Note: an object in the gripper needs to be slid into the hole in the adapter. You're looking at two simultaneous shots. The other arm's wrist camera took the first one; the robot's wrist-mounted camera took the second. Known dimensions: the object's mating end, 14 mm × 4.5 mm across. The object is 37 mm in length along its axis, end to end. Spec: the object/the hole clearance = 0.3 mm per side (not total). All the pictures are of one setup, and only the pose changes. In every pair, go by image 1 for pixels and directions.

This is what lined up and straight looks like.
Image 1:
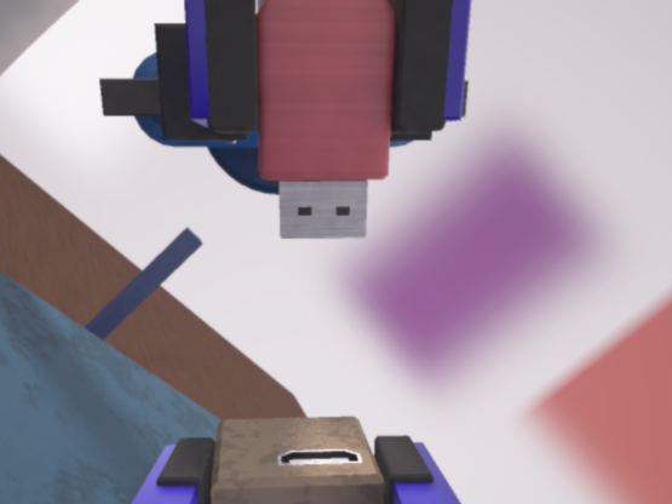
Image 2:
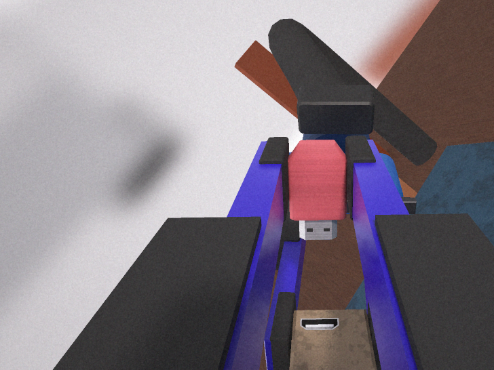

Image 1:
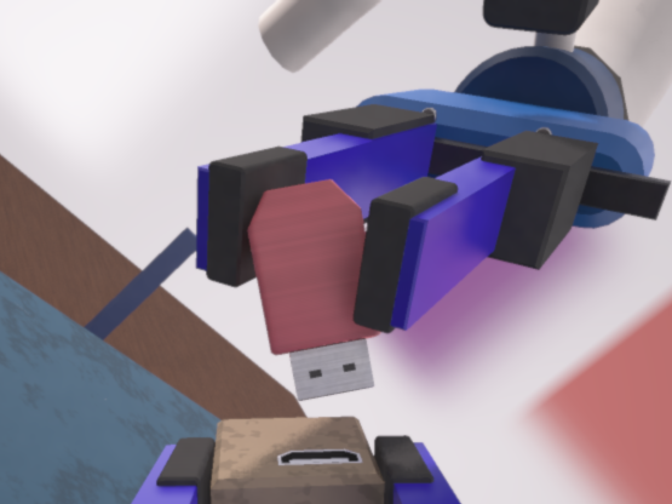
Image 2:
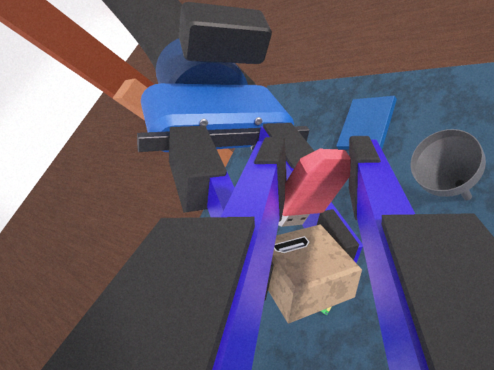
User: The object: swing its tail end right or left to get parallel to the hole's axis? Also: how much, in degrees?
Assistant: Right, 11°
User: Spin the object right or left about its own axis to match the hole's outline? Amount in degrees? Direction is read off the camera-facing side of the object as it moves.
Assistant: 0°
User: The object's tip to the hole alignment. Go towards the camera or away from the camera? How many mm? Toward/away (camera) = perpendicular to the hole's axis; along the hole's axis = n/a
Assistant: Towards, 0.4 mm
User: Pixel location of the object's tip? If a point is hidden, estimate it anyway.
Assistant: x=335, y=394
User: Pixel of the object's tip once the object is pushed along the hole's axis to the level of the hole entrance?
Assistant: x=334, y=456
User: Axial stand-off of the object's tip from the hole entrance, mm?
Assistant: 12.6 mm

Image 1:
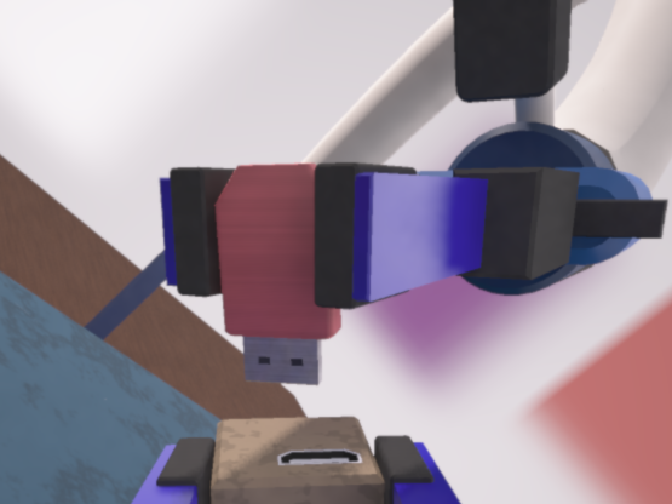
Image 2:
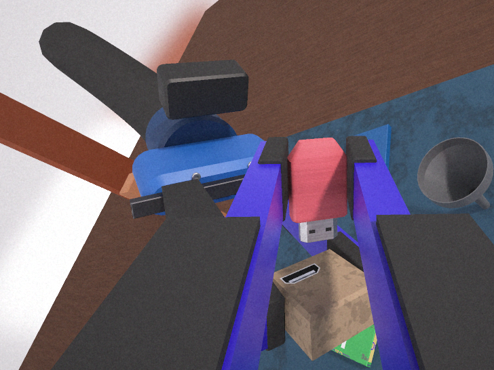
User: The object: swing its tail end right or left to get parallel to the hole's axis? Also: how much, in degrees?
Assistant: Right, 2°
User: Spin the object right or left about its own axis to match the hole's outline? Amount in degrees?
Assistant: Right, 20°
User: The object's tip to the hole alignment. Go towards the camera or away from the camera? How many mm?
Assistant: Towards, 3.0 mm
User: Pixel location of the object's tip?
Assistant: x=285, y=380
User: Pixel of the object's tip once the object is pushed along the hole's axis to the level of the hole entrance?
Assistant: x=285, y=450
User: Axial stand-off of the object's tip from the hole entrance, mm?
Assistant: 14.3 mm

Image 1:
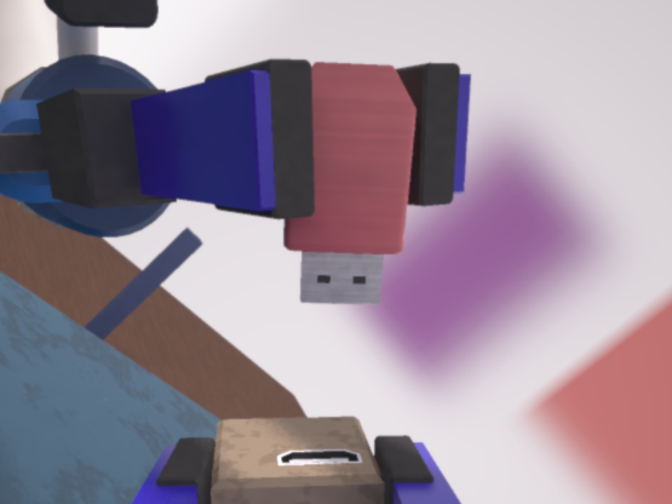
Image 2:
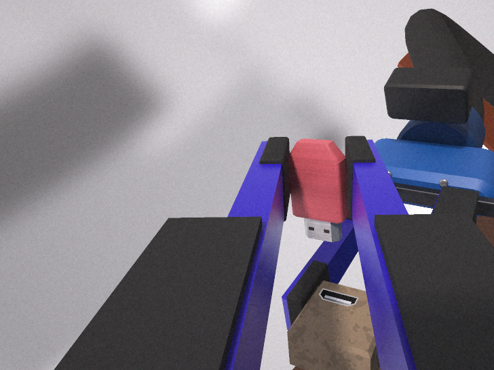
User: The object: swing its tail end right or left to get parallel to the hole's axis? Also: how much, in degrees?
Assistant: Left, 2°
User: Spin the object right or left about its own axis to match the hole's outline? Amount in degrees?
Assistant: Right, 2°
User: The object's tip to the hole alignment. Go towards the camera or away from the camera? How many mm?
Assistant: Towards, 4.2 mm
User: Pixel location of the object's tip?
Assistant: x=338, y=301
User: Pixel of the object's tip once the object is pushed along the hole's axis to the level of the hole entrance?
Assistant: x=335, y=448
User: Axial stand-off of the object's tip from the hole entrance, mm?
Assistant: 28.7 mm

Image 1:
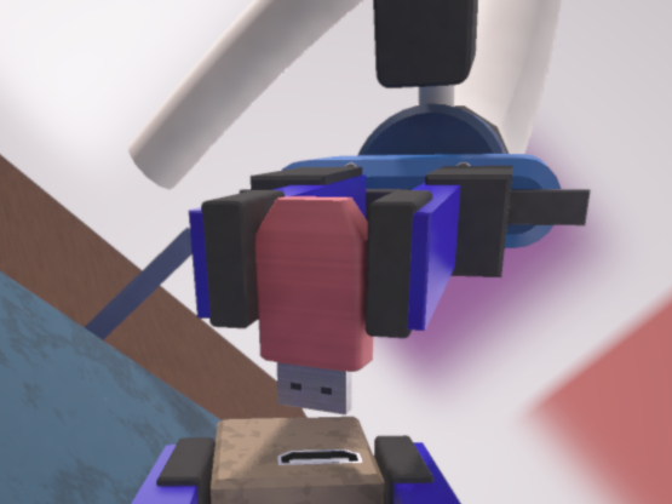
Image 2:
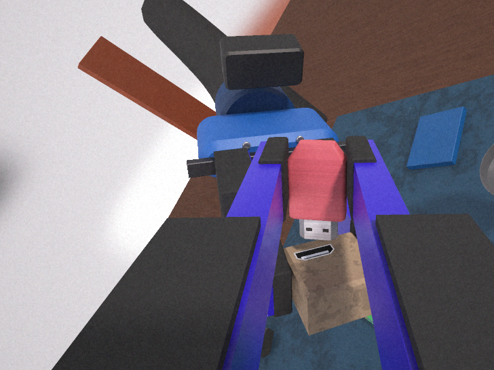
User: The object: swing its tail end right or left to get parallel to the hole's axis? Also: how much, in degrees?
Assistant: Right, 1°
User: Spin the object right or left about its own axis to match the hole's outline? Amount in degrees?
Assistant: Right, 30°
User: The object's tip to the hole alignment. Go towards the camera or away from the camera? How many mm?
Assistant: Towards, 3.3 mm
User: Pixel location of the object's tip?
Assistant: x=316, y=406
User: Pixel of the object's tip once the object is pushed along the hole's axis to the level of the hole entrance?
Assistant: x=315, y=449
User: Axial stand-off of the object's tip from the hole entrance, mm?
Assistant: 9.0 mm
